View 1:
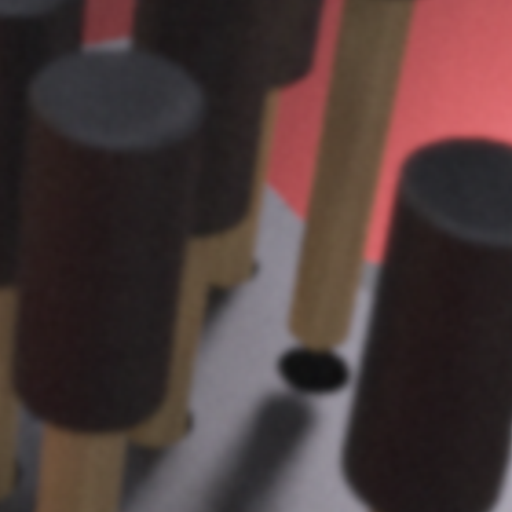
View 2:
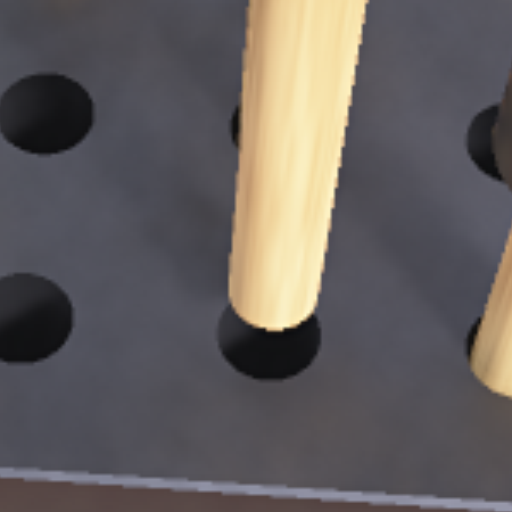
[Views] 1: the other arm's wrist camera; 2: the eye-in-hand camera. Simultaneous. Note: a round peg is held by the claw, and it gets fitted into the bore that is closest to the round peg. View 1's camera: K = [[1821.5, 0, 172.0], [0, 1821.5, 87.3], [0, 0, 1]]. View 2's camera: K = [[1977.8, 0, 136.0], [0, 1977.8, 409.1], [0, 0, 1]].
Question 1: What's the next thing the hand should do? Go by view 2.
It's lined up and straight, so slide it straight in.
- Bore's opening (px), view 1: (314, 369)
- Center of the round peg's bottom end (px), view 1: (318, 328)
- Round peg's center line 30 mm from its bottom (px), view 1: (368, 58)
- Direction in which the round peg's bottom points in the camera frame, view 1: [-0.10, 0.84, 0.54]
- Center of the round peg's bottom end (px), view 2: (273, 290)
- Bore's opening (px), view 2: (268, 334)
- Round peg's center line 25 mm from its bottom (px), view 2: (300, 69)
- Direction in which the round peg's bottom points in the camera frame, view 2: [0.00, 0.44, 0.90]
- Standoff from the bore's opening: 5.4 mm
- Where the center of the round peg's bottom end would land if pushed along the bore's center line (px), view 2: (268, 328)
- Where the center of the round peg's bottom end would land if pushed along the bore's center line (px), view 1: (310, 371)
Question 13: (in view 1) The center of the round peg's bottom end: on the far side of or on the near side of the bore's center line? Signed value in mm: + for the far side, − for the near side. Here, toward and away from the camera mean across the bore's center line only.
-0.4
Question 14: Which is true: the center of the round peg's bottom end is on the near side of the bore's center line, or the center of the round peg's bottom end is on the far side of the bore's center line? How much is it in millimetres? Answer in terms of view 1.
Near side, 0.4 mm
